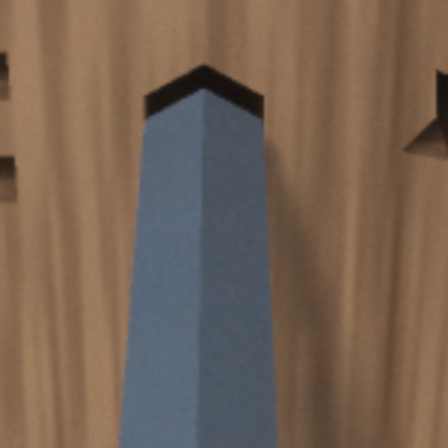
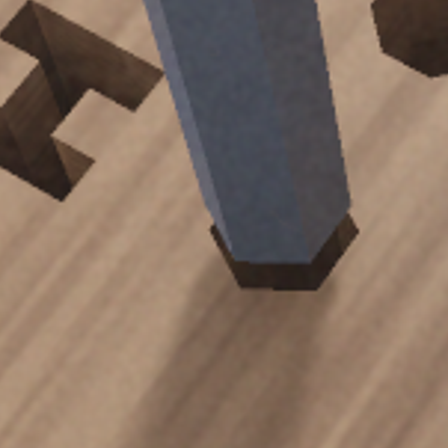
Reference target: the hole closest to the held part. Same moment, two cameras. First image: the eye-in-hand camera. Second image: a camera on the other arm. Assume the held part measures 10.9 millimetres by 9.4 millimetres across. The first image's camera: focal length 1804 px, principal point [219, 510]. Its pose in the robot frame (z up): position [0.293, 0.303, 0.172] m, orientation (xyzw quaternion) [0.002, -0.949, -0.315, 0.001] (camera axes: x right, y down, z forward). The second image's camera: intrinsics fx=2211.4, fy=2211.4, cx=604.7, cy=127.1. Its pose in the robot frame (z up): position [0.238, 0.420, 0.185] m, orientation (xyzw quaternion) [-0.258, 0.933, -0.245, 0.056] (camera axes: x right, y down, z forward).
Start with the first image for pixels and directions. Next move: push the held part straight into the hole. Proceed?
Yes. It's lined up and straight, so guide it straight in.
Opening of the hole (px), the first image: [204, 128]
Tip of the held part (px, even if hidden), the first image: [203, 149]
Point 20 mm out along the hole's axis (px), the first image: [202, 245]
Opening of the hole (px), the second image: [284, 230]
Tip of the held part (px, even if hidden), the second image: [278, 207]
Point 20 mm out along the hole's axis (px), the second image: [253, 99]
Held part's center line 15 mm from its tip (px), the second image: [255, 108]
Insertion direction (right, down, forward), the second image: [-0.02, 0.49, 0.87]
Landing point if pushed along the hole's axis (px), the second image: [284, 230]
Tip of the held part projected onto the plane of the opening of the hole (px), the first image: [204, 128]
